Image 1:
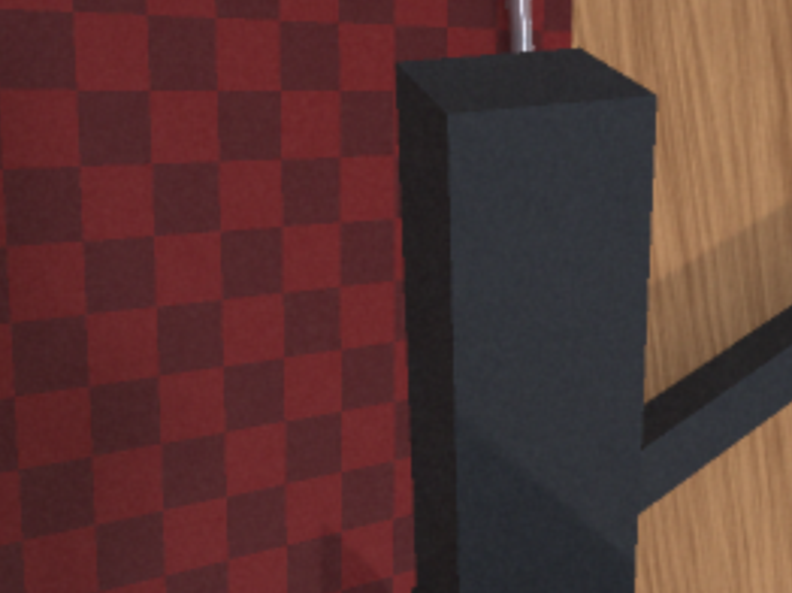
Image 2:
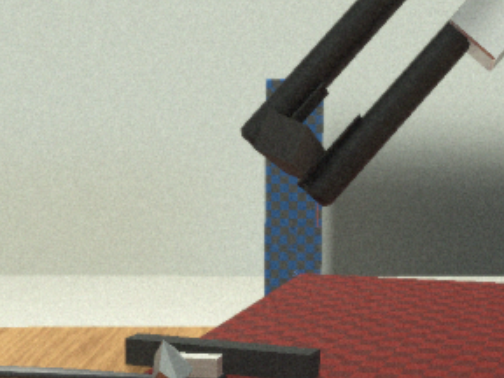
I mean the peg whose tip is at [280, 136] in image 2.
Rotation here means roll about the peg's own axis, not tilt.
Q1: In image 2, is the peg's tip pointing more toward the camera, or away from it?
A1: toward
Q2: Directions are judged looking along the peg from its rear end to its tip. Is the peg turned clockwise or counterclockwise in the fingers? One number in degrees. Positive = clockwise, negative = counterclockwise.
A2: 18.4
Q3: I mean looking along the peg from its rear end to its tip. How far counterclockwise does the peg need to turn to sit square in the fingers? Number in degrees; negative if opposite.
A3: 18.4
